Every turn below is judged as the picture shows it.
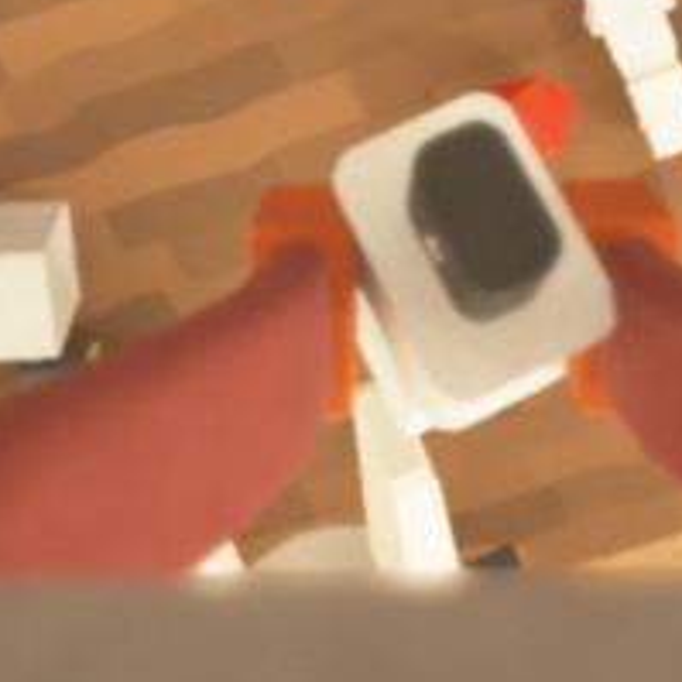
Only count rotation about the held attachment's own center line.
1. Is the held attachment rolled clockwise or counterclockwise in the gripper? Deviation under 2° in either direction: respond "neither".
Counterclockwise
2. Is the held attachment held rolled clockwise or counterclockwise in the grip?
Counterclockwise
